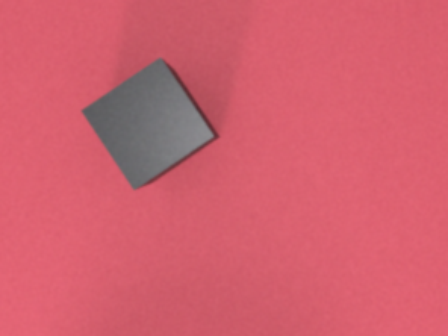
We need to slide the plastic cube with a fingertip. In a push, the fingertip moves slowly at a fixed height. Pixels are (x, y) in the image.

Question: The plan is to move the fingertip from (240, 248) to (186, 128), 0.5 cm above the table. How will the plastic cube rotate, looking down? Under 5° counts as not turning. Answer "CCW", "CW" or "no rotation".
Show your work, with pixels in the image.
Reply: In the image, it goes mostly up.
The center of mass is at (155, 124). Projected to the push's height, it's at (161, 125).
The push's line passes right of the center of mass.
Pushing up, right of the center of mass, turns it counterclockwise.
Answer: CCW
